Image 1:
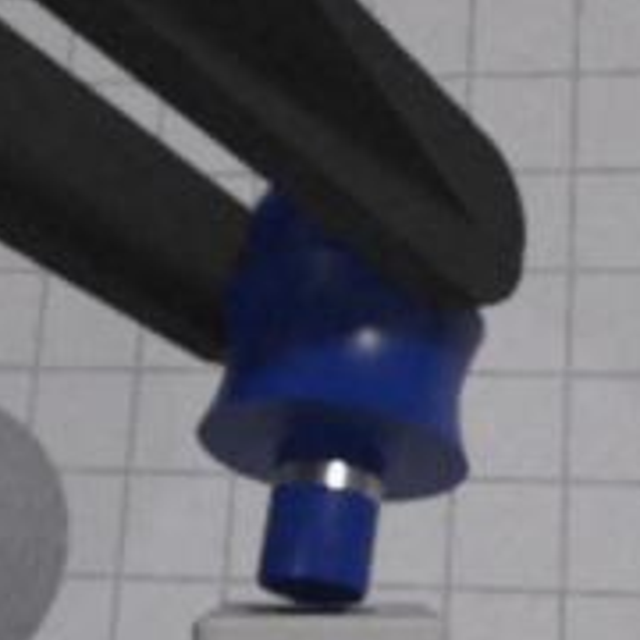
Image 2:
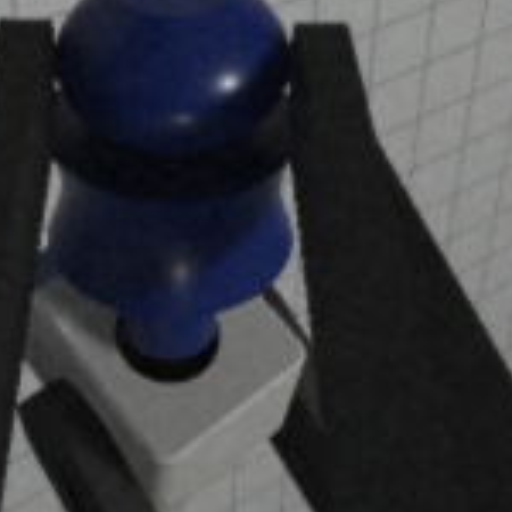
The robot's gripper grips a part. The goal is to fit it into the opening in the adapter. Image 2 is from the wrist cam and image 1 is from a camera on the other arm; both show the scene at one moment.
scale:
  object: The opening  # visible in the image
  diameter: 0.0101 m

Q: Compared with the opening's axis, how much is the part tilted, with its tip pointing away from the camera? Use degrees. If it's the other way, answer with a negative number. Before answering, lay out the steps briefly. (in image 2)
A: If it were straight, the part would be seen about 28° from end-on
It's seen about 46° from end-on
Its rear end leans 46 - 28 = 18° away from the camera, so its tip points toward the camera
Final answer: -18

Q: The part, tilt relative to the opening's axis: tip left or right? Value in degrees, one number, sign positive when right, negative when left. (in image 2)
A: 7
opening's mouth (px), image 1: [311, 610]
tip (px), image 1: [311, 591]
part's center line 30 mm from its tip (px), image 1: [358, 280]
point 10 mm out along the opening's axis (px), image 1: [311, 494]
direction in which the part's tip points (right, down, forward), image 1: [-0.14, 0.95, -0.27]
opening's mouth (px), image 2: [167, 333]
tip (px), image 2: [169, 325]
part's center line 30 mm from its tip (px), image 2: [172, 84]
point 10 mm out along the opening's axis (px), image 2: [176, 285]
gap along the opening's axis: 1.7 mm
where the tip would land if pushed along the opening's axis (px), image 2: [167, 333]
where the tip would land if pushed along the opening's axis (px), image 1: [311, 610]

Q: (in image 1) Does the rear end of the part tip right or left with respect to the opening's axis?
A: right

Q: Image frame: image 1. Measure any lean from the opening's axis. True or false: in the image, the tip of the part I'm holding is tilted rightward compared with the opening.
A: False
